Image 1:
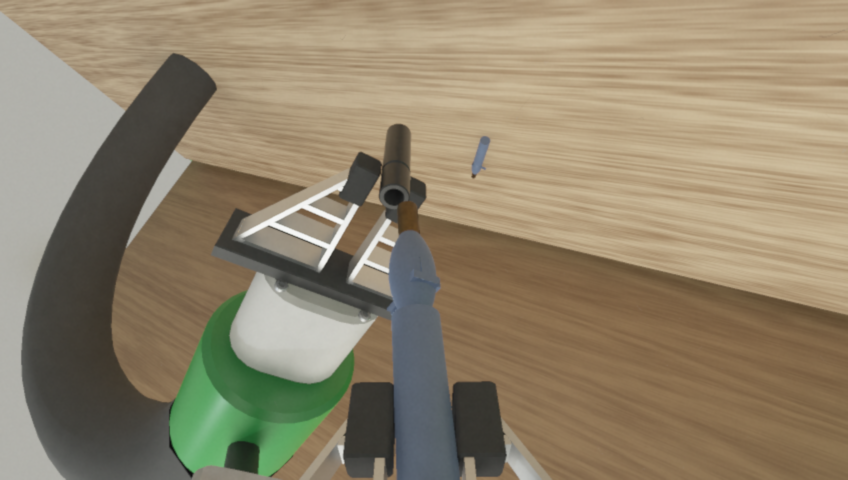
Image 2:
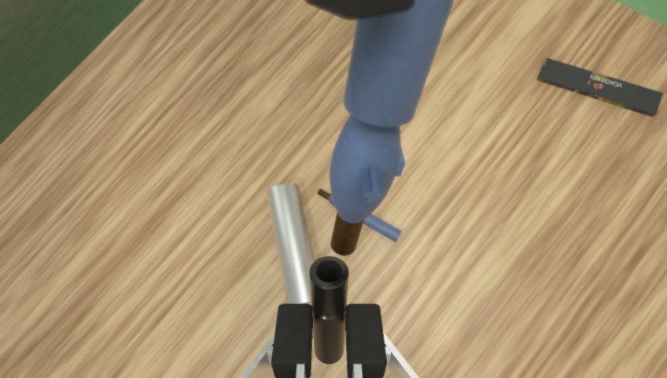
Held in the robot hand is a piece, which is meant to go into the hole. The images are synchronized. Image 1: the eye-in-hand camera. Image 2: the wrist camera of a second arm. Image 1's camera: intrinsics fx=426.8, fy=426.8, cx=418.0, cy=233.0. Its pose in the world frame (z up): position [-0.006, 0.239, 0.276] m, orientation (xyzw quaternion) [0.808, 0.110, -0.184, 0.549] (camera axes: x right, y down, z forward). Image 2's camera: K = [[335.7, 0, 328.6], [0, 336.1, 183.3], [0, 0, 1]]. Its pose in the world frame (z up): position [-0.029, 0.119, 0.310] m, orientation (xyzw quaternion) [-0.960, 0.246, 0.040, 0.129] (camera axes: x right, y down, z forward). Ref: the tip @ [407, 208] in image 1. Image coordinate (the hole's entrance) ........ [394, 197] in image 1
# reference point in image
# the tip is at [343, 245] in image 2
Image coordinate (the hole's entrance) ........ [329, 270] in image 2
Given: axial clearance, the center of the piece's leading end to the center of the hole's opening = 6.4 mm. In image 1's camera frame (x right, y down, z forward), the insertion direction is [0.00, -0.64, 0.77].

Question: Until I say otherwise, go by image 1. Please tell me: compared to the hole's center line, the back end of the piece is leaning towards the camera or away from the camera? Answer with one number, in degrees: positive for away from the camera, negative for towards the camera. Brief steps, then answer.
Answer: Tip at [407, 208]
50 mm back along its center line: [419, 367]
If it were straight, that would be at [402, 353]
The difference has a component of 16.2 px away from the camera
At about 2.79 px/mm, that's 16.2 / 2.79 = 5.8 mm
Its back end leans asin(5.8 / 50) = 7° that way, so its tip points towards the camera
Answer: +7
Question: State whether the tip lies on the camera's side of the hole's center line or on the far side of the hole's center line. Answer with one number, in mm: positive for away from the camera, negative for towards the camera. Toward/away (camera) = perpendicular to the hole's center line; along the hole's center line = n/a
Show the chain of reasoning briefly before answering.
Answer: Image 1: tip at [407, 208], hole at [394, 197]
Image 2: tip at [343, 245], hole at [329, 270]
Let g be the gap along the axis, d the offset away from image 1's camera, and s the offset to the right in image 1
s ≈ 4.1 mm
In image 1 it looks 2.8 mm out along the axis: 0.57 g + 0.82 d - 0.02 s = 2.8
In image 2 it looks 5.8 mm out along the axis: 0.58 g - 0.73 d + 0.36 s = 5.8
Solving: g = 6.3 mm, d = -0.9 mm
Answer: -0.9
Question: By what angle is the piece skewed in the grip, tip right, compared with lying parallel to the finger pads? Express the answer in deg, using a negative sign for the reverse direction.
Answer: -4
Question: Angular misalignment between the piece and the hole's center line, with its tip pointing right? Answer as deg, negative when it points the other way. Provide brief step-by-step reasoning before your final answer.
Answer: Tip at [407, 208]
50 mm back along its center line: [419, 367]
If it were straight, that would be at [402, 353]
The difference has a component of 19.0 px right
At about 4.78 px/mm, that's 19.0 / 4.78 = 4.0 mm
Its back end leans asin(4.0 / 50) = 5° that way, so its tip points left
Answer: -5
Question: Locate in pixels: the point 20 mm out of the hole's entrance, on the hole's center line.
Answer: [390, 239]
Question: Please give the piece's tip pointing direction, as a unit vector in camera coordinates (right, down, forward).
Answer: [-0.07, -0.72, 0.69]
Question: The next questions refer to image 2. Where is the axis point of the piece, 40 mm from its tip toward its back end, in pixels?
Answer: [382, 92]
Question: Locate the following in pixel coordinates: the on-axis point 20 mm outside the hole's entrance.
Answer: [329, 212]
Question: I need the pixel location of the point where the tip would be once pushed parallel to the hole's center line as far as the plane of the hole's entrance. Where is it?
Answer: [342, 262]
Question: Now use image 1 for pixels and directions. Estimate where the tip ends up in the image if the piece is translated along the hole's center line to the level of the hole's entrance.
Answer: [407, 195]
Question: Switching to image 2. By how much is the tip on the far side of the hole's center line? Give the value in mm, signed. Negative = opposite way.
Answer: +2.7
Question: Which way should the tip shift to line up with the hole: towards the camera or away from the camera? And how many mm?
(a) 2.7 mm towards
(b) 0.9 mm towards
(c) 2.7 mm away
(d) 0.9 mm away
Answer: a
